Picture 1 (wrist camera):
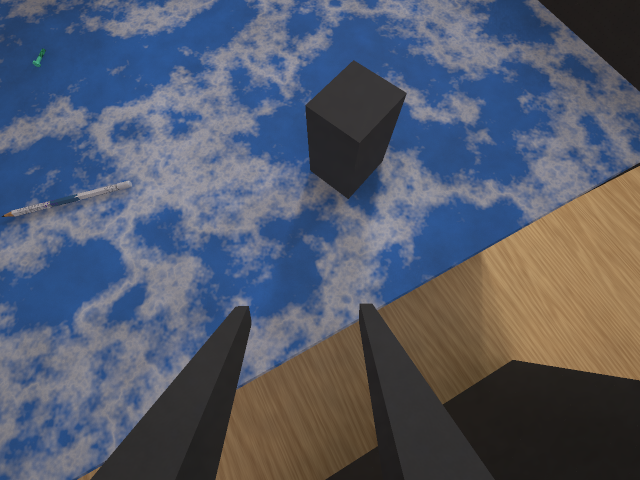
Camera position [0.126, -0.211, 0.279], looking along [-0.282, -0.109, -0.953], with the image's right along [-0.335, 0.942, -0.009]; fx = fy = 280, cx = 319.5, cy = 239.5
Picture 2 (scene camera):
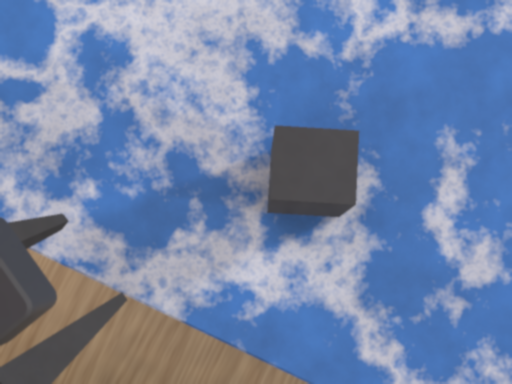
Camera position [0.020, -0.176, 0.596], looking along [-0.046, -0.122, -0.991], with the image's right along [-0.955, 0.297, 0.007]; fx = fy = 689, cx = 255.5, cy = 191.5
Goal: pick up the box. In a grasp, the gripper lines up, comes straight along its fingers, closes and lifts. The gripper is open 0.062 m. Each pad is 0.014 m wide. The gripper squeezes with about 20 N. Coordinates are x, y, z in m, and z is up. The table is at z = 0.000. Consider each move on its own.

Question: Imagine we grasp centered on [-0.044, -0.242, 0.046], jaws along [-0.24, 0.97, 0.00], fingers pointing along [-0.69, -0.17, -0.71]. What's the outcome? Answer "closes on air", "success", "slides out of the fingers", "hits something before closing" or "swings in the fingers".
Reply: hits something before closing

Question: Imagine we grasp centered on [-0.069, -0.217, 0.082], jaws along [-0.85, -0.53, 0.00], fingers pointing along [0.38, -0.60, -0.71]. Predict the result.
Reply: It slips out as the fingers close.
